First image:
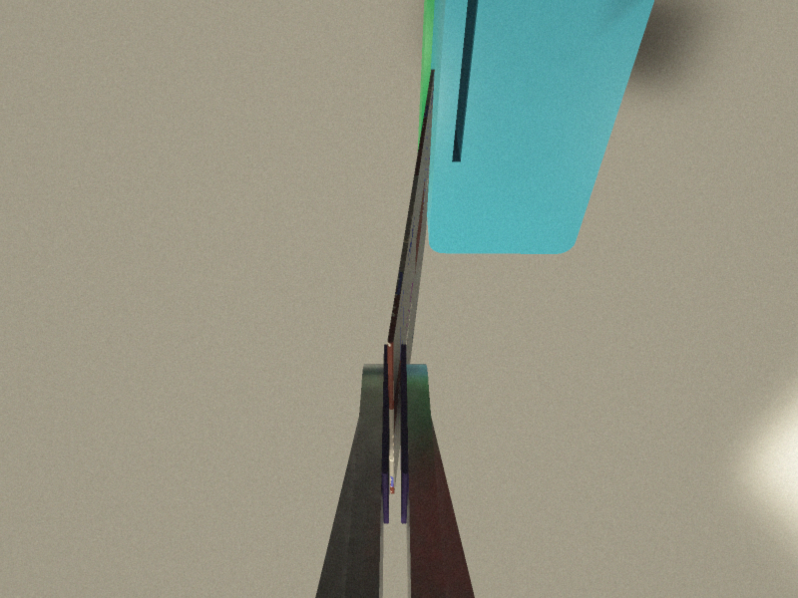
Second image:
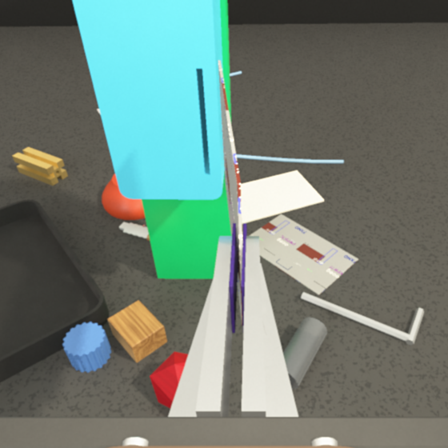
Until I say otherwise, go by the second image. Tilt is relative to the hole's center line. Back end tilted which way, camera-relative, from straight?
Toward the camera.
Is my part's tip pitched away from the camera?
Yes.
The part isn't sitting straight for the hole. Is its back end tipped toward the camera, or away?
Toward
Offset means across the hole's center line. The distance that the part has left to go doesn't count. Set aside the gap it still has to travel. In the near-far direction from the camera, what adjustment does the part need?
Move it farther from the camera.
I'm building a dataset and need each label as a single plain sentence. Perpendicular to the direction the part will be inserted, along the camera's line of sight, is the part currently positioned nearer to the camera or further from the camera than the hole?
It is positioned nearer to the camera.
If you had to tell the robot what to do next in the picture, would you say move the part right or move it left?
I'd say move it left.
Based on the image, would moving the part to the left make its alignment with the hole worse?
No
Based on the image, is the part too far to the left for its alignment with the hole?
No
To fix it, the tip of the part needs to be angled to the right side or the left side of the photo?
It needs to be angled to the right side.
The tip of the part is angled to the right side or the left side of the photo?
It is angled to the left side.
